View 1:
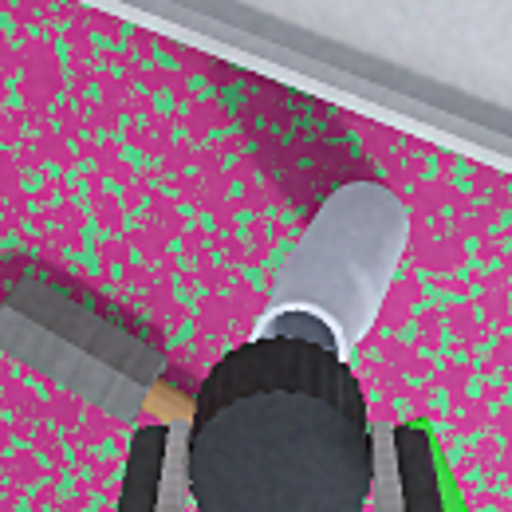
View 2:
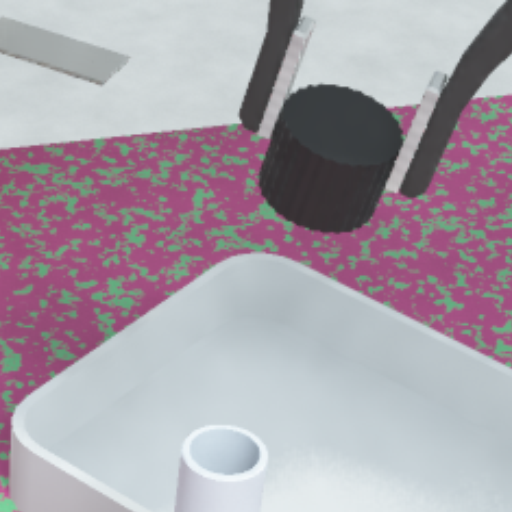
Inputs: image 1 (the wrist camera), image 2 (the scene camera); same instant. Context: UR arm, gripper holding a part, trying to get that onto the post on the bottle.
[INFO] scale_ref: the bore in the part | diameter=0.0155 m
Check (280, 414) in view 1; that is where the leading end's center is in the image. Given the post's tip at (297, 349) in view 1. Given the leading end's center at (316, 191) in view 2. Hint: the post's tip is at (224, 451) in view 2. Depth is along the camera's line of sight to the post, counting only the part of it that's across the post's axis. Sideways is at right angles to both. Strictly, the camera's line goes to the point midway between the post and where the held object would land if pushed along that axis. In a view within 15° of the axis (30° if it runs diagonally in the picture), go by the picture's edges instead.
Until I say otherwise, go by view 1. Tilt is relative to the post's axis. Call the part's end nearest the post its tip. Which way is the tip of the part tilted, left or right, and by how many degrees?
Left, 11 degrees
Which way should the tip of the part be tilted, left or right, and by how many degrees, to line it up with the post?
Right, 11 degrees
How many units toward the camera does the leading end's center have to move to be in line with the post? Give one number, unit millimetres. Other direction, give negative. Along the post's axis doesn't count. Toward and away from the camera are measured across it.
-12.3
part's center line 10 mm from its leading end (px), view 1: (280, 456)
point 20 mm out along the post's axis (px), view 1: (271, 398)
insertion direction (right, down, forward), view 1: [0.21, -0.42, 0.88]
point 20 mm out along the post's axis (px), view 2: (236, 360)
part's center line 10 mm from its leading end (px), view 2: (335, 144)
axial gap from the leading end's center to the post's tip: 49.0 mm
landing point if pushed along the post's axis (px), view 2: (280, 427)
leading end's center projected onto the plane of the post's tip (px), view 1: (345, 285)
